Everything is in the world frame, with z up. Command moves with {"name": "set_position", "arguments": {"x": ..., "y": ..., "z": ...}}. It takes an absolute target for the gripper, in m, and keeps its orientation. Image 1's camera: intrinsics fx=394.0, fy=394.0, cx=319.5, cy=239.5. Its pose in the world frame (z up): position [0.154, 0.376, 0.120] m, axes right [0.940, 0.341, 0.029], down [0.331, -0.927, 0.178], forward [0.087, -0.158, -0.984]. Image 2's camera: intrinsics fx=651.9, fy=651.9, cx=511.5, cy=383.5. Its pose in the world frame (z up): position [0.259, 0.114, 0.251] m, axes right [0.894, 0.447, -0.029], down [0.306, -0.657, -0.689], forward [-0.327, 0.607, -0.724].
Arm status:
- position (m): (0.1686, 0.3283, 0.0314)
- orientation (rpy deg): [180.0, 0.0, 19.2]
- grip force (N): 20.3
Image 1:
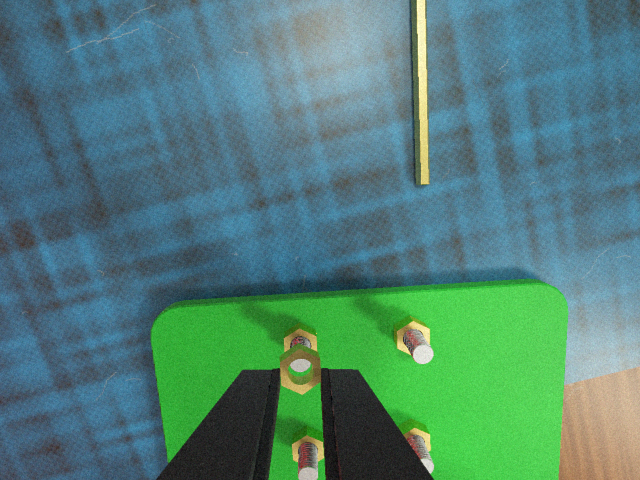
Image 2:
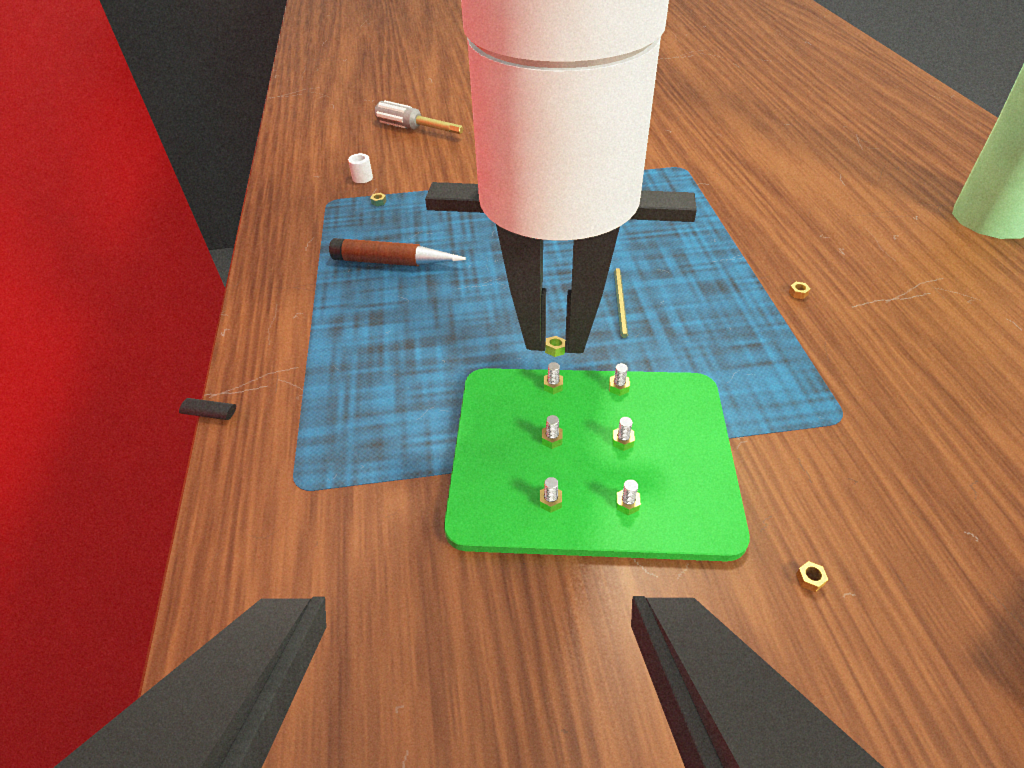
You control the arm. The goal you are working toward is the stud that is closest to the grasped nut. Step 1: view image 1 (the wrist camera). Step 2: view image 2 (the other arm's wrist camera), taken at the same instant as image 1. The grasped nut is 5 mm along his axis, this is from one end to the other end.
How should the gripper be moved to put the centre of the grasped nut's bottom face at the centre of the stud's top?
{"name": "set_position", "arguments": {"x": 0.1696, "y": 0.3251, "z": 0.0241}}

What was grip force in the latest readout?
20.3 N
